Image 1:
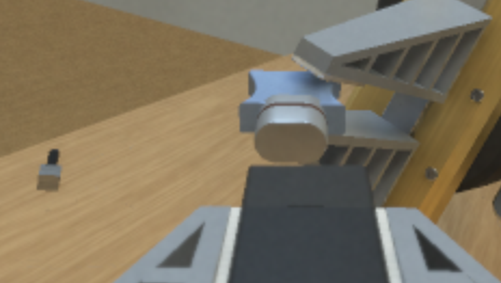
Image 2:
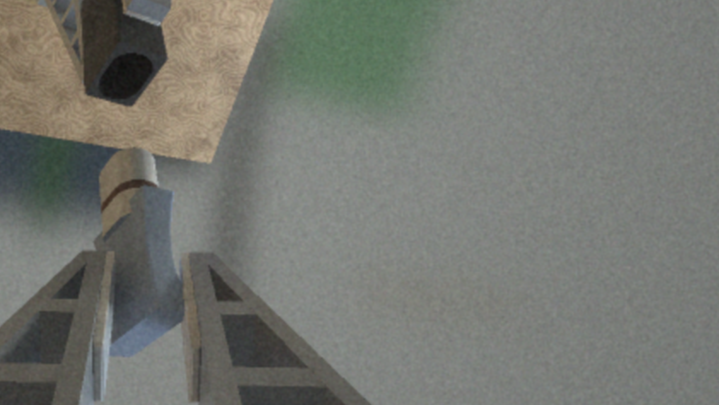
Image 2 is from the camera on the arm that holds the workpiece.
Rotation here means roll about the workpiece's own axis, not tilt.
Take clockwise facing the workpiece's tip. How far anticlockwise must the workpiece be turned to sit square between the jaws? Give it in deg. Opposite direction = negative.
-28
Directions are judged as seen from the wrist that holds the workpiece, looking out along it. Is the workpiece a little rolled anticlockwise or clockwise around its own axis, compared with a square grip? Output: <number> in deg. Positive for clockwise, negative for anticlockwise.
28
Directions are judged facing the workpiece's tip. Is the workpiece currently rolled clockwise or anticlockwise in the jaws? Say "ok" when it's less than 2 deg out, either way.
Anticlockwise
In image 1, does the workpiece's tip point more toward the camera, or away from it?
Toward
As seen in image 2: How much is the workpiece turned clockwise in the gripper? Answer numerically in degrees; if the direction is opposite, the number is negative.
28
